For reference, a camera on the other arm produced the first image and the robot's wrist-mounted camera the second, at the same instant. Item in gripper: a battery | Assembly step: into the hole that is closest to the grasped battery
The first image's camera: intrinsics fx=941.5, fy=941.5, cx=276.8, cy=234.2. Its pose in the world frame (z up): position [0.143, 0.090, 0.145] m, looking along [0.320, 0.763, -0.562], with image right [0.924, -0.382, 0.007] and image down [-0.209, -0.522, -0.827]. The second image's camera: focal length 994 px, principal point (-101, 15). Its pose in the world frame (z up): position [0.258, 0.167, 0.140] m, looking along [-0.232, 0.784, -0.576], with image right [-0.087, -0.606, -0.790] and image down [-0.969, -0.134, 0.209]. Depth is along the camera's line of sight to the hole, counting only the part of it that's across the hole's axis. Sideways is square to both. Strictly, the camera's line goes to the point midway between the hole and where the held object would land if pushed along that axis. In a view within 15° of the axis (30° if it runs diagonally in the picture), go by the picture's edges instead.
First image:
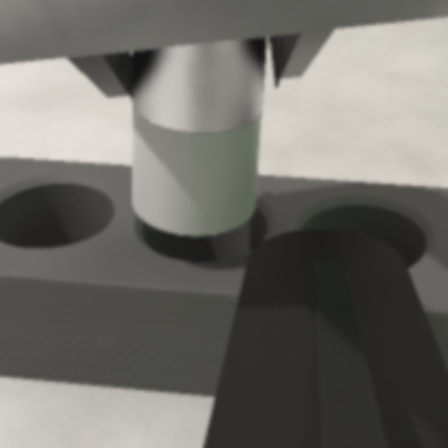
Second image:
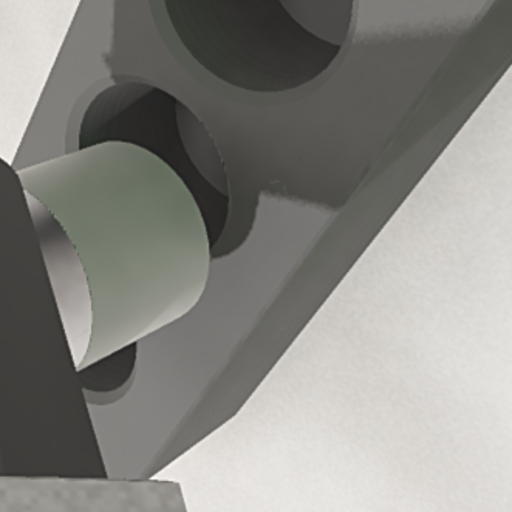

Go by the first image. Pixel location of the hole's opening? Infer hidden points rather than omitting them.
(204, 221)

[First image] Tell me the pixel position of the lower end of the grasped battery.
(194, 202)

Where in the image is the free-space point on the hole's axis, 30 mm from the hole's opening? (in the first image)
(199, 99)

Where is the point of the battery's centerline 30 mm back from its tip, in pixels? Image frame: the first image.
(198, 72)

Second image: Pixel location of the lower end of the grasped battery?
(132, 230)

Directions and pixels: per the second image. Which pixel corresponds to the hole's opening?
(141, 175)

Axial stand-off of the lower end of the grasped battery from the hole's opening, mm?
9.1 mm

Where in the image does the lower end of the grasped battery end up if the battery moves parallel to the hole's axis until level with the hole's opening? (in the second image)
(172, 210)

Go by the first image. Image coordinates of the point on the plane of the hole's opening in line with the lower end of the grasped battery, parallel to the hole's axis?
(196, 237)

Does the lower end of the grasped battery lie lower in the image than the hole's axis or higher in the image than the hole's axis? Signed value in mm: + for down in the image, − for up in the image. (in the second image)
6.4

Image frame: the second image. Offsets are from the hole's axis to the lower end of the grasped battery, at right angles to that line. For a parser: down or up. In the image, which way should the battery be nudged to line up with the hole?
up

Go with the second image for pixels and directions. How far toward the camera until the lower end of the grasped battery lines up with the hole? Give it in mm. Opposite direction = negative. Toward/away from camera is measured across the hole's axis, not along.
-2.3

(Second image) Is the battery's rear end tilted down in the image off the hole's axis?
No

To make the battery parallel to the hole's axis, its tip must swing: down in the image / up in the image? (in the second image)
Up

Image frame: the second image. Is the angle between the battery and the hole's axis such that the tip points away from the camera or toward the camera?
Away

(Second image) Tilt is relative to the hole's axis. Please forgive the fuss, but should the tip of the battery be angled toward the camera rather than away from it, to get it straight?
Yes

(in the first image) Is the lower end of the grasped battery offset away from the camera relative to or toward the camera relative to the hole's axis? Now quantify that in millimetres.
Toward, 6.5 mm

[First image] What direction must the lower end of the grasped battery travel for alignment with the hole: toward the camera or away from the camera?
Away
